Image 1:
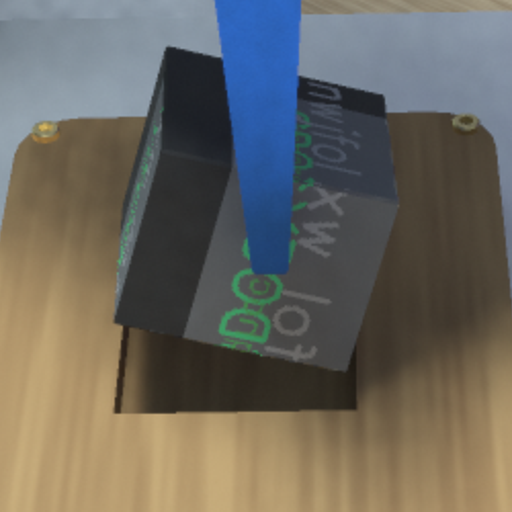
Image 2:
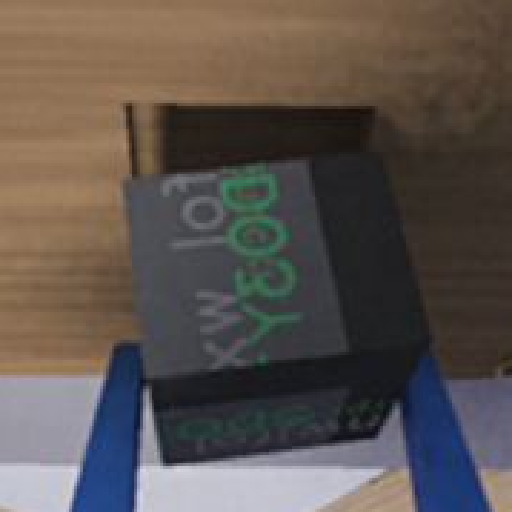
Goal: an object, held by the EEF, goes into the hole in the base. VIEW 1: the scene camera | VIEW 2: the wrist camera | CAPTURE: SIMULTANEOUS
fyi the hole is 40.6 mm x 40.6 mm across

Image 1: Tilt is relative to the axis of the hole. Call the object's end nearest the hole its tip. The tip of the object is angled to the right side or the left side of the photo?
It is angled to the left side.
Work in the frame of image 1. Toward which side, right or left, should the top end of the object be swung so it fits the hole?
left
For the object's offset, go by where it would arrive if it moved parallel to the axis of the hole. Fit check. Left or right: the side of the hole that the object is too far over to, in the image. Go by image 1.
Left
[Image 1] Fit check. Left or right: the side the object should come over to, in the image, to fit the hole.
Right
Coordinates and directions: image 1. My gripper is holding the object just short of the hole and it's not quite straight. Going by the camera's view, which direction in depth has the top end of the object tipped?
Away from the camera
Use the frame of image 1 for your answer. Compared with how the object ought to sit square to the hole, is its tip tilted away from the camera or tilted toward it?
Toward it
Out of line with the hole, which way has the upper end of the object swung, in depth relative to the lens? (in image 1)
Away from the lens
